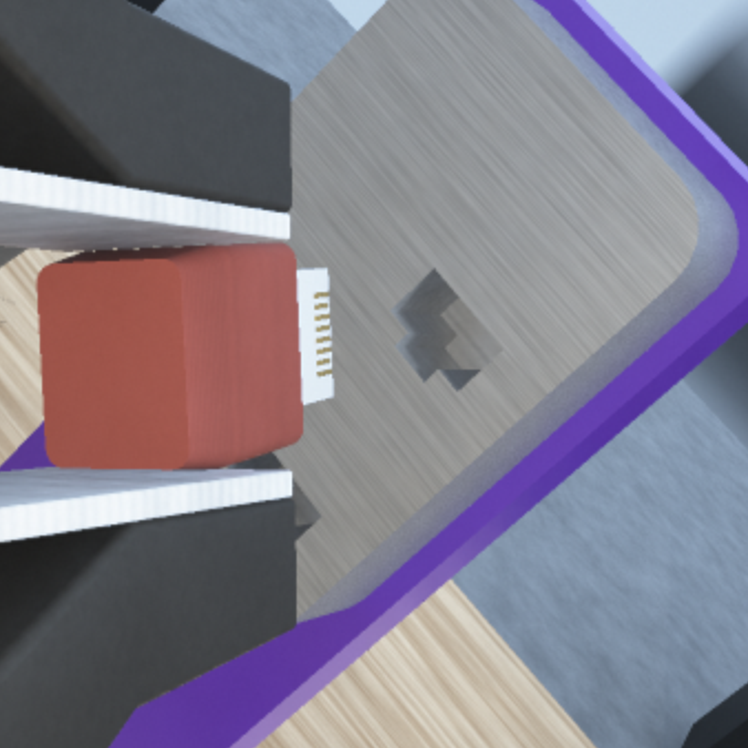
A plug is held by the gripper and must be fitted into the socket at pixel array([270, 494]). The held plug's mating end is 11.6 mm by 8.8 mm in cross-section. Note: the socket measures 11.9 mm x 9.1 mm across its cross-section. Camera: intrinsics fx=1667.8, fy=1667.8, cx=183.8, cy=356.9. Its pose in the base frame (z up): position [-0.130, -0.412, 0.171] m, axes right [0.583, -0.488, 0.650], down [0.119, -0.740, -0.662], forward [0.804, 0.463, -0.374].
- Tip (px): (297, 333)
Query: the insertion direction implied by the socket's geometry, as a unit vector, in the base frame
[0.99, 0.15, 0.00]
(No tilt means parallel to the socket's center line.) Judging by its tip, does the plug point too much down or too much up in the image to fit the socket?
up
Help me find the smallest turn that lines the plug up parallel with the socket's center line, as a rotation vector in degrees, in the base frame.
[0, 0, -6]
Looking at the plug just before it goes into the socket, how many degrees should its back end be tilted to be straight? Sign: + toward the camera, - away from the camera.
-4°
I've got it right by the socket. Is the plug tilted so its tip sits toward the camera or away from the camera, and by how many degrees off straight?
Tip away from the camera, 4°
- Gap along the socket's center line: 34.2 mm
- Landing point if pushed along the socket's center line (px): (437, 339)
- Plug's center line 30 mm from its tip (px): (146, 359)
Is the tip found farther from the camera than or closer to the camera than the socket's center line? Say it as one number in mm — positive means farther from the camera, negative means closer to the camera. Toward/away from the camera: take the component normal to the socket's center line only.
-21.6
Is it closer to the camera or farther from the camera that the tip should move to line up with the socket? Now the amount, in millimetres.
Farther, 21.6 mm
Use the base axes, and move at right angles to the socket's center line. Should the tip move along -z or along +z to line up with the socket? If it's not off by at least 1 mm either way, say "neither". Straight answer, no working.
-z
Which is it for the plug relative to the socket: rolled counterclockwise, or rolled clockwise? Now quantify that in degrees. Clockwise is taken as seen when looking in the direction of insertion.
Clockwise, 41 degrees
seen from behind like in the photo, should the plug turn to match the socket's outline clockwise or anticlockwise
anticlockwise
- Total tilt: 6 degrees
